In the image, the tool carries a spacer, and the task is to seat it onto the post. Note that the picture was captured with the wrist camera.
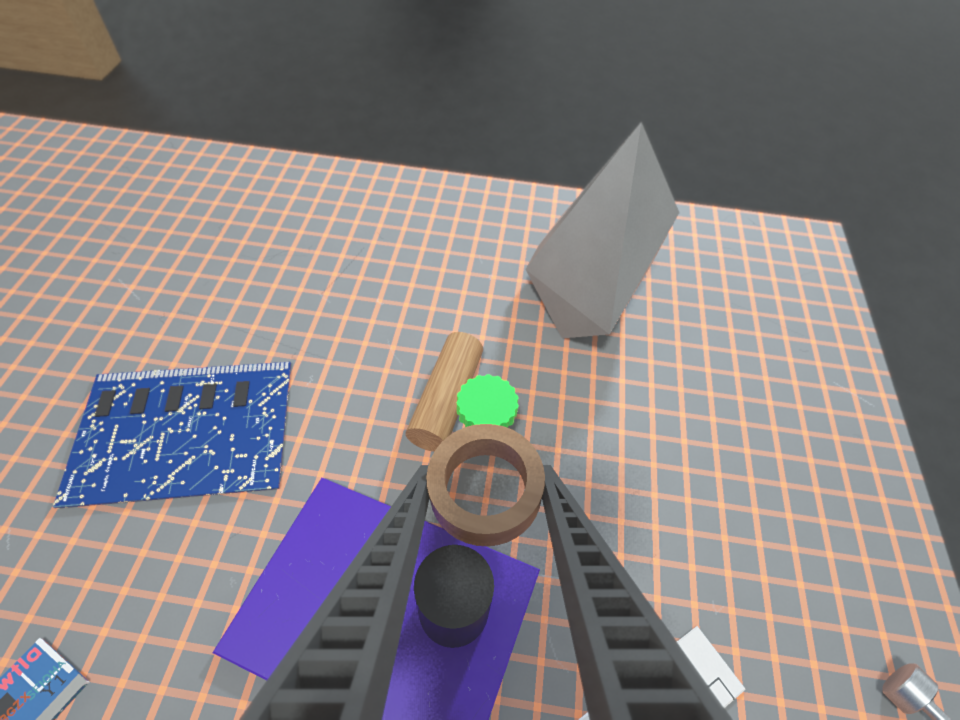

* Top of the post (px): x=454, y=584
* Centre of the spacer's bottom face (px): x=485, y=490
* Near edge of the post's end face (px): x=450, y=628
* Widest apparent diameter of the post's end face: 84 px
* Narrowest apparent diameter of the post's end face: 80 px
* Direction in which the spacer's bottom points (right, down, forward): [0.00, 0.58, 0.81]
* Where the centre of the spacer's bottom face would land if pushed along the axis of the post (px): x=484, y=501
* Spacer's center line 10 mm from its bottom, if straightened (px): x=487, y=477
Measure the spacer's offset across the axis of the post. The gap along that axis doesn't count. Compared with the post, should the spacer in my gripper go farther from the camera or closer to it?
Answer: It should go closer to the camera.
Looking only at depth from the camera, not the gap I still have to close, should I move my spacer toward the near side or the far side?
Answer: Toward the near side.
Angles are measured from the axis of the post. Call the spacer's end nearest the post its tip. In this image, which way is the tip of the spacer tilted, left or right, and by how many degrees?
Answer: Right, 3 degrees
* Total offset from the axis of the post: 28 mm
